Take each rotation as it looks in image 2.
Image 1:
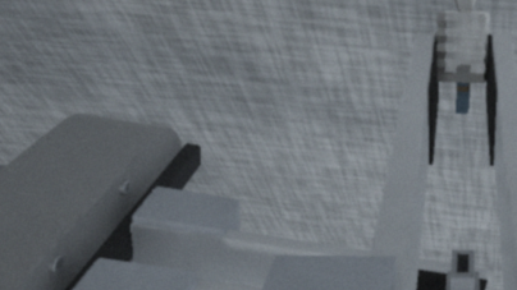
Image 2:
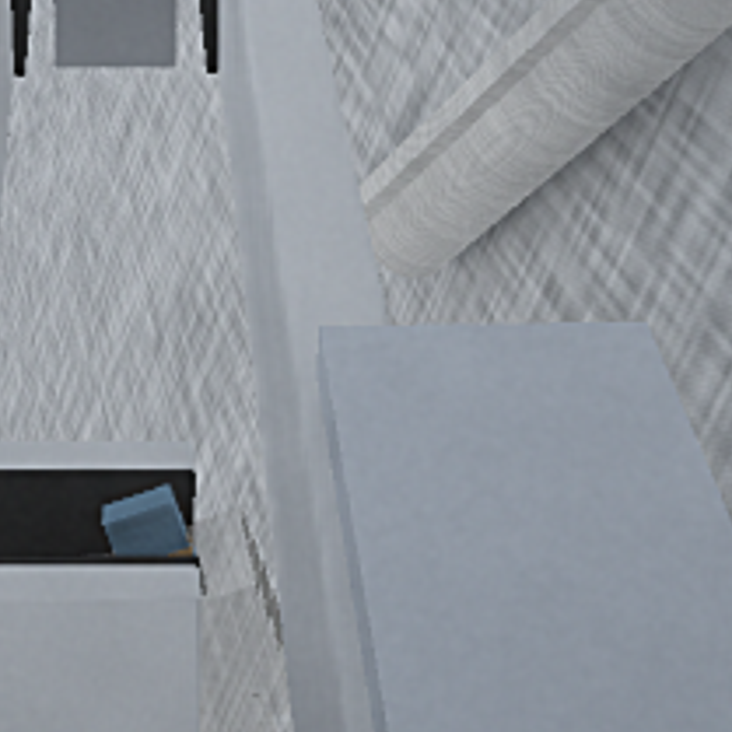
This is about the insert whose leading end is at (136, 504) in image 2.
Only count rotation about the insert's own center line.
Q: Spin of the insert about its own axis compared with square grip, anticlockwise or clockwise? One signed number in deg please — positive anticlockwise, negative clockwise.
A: 5
